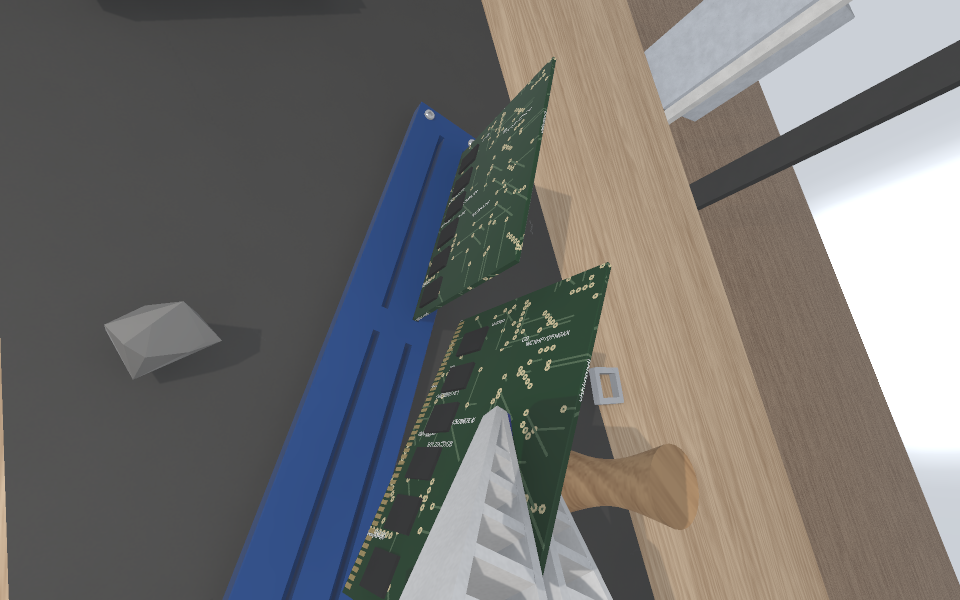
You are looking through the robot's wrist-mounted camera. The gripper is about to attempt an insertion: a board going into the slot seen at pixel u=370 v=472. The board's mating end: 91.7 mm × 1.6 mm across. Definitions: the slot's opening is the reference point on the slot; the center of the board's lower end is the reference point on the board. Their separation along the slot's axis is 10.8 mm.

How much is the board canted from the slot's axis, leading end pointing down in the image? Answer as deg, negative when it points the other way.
-1
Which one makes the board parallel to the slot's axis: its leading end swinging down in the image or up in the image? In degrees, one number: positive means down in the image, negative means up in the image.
1
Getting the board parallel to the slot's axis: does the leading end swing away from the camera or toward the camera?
away
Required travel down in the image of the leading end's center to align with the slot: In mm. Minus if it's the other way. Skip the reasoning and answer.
12
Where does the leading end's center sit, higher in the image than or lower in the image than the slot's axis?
higher
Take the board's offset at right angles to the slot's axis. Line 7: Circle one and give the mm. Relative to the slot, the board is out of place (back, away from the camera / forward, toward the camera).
Back, away from the camera, 10 mm
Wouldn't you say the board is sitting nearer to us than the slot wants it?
No
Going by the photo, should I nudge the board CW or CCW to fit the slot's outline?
Nudge it 10° CCW.
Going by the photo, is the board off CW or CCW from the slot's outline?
It's off 10° CW.
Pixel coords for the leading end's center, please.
(412, 434)
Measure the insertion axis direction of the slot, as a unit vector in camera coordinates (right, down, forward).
[-0.55, 0.29, 0.78]
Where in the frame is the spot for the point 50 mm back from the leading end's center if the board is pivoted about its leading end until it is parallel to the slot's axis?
(503, 424)
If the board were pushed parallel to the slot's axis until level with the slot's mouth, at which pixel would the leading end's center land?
(399, 435)
